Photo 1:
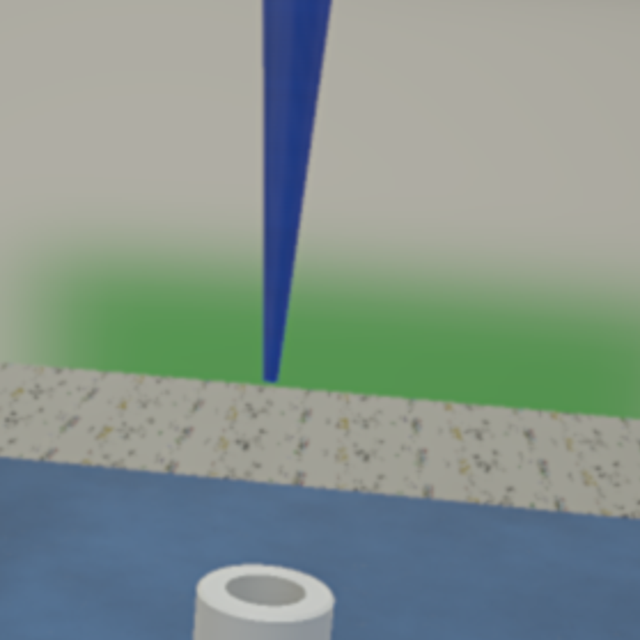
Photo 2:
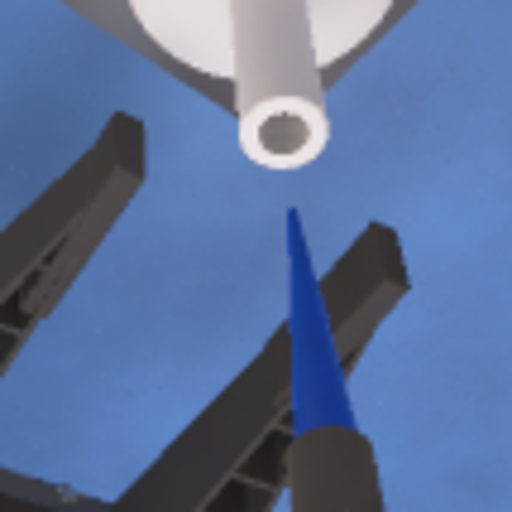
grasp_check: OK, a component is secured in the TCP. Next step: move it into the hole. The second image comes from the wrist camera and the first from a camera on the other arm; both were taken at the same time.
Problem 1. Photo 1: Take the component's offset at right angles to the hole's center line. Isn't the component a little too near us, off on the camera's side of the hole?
No
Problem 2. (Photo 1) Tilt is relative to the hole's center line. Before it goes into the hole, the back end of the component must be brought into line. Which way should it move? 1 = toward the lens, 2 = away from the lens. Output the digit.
1
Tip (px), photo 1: [270, 380]
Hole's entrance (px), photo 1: [265, 589]
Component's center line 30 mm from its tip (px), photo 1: [291, 73]
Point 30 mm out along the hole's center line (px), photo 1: [290, 306]
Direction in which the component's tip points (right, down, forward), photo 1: [-0.05, 0.97, 0.23]
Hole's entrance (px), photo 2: [284, 134]
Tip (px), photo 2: [292, 212]
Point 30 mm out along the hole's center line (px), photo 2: [299, 256]
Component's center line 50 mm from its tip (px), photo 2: [332, 473]
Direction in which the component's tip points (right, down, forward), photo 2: [0.03, -0.58, 0.81]
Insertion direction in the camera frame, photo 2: [0.04, -0.62, 0.79]
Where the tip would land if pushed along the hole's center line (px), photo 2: [281, 125]
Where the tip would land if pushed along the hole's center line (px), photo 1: [253, 584]
